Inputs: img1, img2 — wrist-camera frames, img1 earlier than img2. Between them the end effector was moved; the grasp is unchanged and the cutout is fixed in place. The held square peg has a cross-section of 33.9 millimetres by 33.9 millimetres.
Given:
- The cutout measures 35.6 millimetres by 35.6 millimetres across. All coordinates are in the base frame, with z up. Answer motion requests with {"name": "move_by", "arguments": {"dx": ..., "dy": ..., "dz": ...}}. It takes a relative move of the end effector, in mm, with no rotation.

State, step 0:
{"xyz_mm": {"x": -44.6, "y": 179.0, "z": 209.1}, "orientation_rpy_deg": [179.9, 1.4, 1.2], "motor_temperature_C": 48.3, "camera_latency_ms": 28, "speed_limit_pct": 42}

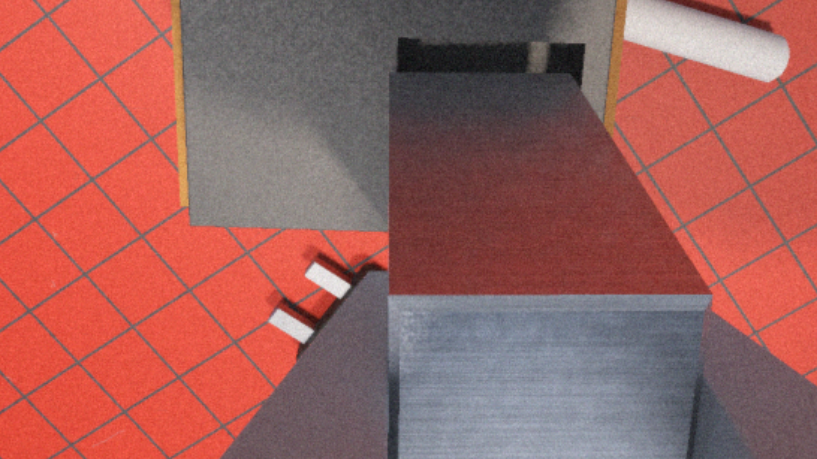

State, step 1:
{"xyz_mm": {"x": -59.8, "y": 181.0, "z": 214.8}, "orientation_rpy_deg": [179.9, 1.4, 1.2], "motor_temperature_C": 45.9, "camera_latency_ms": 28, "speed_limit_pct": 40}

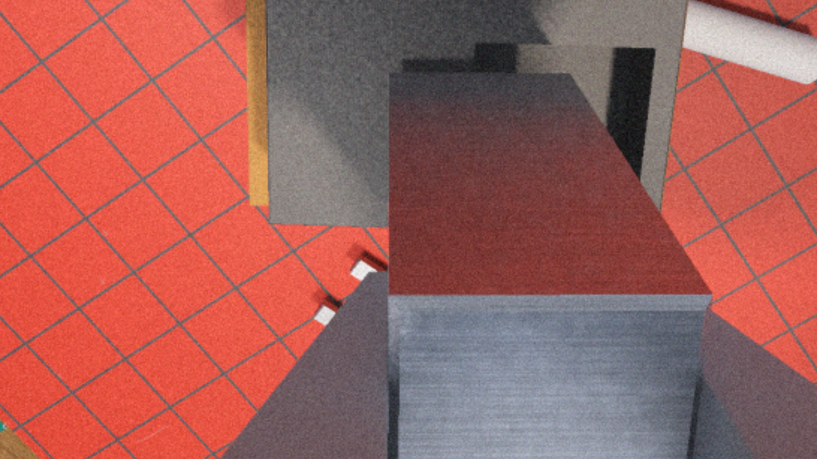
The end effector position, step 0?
{"x": -44.6, "y": 179.0, "z": 209.1}
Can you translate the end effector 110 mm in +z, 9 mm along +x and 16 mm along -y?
{"name": "move_by", "arguments": {"dx": 9.0, "dy": -16.0, "dz": 110.0}}
